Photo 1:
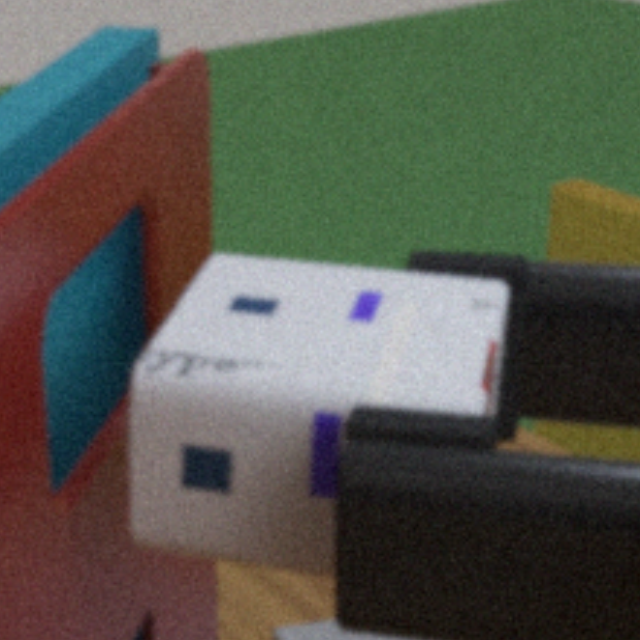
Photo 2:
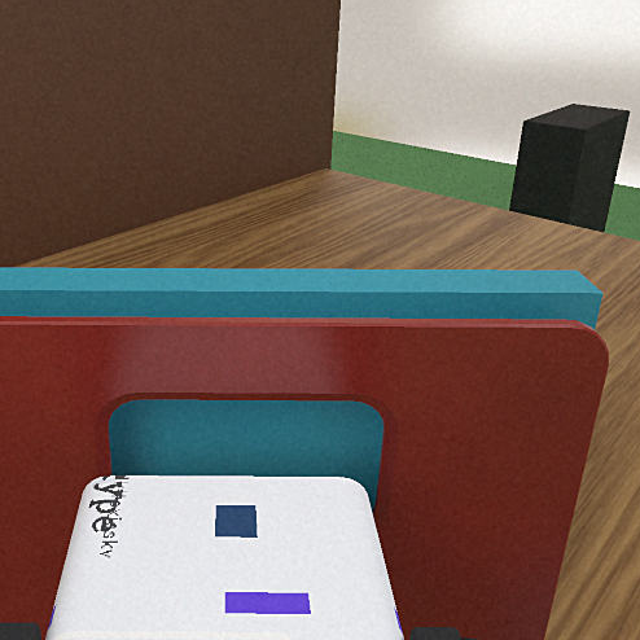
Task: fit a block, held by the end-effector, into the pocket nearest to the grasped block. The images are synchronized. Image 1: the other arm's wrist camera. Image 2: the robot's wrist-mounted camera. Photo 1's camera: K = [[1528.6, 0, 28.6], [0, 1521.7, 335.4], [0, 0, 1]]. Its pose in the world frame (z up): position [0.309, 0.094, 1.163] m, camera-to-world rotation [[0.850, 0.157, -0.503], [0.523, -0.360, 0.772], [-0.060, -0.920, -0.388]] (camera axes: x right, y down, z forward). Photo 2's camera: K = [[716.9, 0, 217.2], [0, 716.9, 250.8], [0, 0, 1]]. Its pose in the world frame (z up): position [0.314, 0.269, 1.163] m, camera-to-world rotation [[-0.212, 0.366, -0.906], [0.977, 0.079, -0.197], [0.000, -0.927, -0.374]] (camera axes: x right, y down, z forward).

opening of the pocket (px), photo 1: (109, 342)
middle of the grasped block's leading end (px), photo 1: (174, 391)
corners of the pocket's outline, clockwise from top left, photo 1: (154, 192), (159, 366), (58, 515), (45, 312)
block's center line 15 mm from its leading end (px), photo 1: (291, 406)
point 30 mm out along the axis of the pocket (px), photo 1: (341, 362)
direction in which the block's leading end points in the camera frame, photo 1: [-0.94, -0.11, 0.32]
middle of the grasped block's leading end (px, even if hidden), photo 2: (224, 535)
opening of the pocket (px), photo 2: (245, 471)
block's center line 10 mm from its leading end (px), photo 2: (224, 588)
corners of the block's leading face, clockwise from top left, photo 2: (85, 475), (364, 477), (352, 589), (96, 587)
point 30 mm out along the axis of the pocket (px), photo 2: (250, 627)
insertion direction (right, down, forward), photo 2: [0.01, -0.37, 0.93]
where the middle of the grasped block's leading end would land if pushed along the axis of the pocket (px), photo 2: (224, 493)
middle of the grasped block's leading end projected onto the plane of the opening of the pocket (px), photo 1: (103, 384)
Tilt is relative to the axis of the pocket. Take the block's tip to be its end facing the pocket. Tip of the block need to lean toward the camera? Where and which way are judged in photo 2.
No
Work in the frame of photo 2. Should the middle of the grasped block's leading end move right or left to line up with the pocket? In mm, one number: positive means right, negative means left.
3.5
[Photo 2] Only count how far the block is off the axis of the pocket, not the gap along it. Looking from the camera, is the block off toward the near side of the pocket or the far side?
Far side
